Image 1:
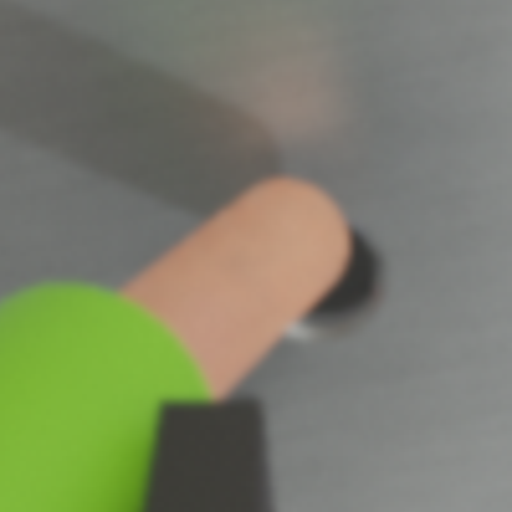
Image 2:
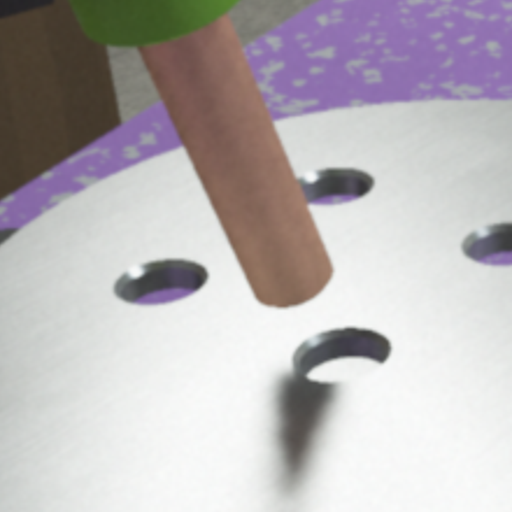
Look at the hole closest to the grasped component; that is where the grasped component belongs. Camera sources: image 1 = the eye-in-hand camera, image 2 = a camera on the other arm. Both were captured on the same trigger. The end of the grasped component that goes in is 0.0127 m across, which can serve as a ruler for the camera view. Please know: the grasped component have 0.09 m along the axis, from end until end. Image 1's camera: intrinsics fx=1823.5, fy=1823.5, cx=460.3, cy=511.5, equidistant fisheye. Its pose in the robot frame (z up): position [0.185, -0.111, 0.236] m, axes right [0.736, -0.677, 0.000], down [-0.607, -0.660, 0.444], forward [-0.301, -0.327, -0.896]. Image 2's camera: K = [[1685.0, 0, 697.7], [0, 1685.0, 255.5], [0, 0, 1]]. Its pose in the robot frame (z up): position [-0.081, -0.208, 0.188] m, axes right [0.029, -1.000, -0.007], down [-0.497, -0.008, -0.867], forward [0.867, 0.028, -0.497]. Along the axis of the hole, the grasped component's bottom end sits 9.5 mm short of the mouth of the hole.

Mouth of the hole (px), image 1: (317, 276)
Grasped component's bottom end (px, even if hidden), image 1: (291, 236)
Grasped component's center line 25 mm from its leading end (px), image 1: (202, 316)
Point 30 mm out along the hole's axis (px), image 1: (294, 381)
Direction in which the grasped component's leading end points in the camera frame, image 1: [0.24, -0.42, 0.88]
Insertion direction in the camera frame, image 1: [0.00, -0.44, 0.90]
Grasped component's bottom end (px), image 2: (295, 285)
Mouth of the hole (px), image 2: (342, 352)
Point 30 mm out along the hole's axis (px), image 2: (318, 175)
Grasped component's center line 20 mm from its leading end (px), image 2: (249, 180)
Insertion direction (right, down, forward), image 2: [0.01, 0.87, 0.50]
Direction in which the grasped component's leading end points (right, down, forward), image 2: [0.18, 0.76, 0.62]
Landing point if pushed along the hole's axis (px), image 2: (303, 338)
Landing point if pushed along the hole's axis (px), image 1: (299, 209)
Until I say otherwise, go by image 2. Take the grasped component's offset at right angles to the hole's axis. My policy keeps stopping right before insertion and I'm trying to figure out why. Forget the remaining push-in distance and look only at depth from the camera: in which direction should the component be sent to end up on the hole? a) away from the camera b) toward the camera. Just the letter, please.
b
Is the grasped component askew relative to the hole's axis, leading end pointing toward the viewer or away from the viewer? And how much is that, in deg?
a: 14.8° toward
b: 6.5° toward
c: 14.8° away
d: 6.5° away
d
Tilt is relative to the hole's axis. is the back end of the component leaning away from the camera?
no
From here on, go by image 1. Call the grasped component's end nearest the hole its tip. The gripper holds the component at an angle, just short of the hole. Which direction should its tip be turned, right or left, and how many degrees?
Left, 13.6 degrees
